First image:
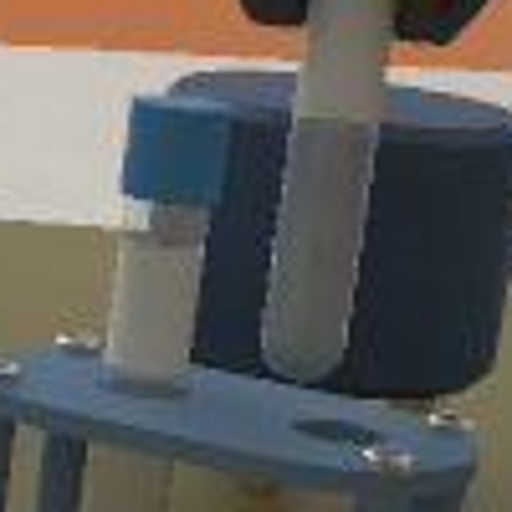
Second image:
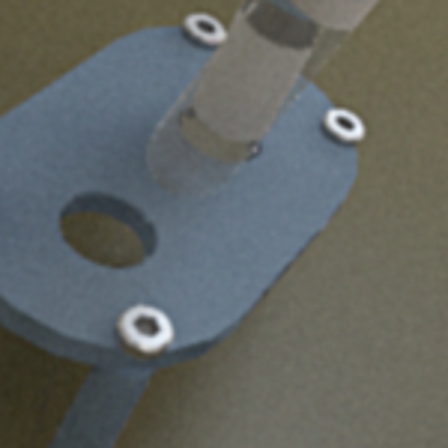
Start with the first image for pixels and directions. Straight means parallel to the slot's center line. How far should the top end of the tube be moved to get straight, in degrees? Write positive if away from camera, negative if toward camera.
-9°
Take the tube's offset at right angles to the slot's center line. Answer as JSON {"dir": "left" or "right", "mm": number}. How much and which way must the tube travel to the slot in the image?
{"dir": "right", "mm": 5.1}
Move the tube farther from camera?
No
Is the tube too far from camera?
Yes
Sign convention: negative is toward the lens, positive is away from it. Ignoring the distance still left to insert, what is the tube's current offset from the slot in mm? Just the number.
3.5
